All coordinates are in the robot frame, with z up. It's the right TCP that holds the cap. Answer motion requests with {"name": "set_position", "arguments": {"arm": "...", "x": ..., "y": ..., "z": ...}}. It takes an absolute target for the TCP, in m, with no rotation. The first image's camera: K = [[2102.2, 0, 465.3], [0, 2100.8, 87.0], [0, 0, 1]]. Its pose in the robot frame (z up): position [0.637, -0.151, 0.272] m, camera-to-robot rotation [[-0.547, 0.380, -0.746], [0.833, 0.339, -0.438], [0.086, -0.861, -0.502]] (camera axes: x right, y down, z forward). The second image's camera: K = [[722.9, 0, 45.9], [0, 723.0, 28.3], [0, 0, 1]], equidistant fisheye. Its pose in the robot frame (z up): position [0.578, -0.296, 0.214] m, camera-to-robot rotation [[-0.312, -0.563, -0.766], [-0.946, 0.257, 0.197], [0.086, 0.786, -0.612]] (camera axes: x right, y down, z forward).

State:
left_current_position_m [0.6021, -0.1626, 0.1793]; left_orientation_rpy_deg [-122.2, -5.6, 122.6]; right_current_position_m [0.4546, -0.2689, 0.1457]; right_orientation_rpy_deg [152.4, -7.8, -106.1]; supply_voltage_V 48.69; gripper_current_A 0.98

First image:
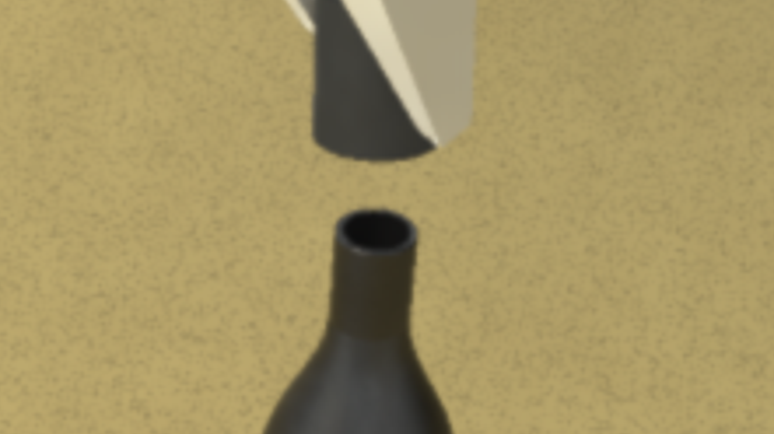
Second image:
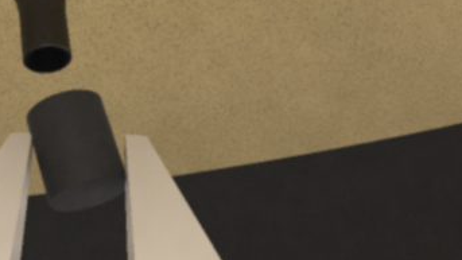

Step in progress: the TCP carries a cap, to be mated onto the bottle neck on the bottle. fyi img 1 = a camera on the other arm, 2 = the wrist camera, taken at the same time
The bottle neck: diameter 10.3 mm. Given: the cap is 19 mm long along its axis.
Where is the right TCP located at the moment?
[0.4546, -0.2689, 0.1457]
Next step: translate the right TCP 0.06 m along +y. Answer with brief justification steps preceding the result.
Now at [0.4546, -0.2689, 0.1457]
Move by [0.0000, 0.0600, 0.0000]
x: 0.4546 + 0.0000 = 0.4546
y: -0.2689 + 0.0600 = -0.2089
z: 0.1457 + 0.0000 = 0.1457
Final answer: {"name": "set_position", "arguments": {"arm": "right", "x": 0.4546, "y": -0.2089, "z": 0.1457}}
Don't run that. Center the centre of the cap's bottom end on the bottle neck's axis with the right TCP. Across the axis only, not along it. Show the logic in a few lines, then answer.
Now at [0.4546, -0.2689, 0.1457]
Move by [0.0015, 0.0019, 0.0000]
x: 0.4546 + 0.0015 = 0.4561
y: -0.2689 + 0.0019 = -0.2670
z: 0.1457 + 0.0000 = 0.1457
Final answer: {"name": "set_position", "arguments": {"arm": "right", "x": 0.4561, "y": -0.2670, "z": 0.1457}}
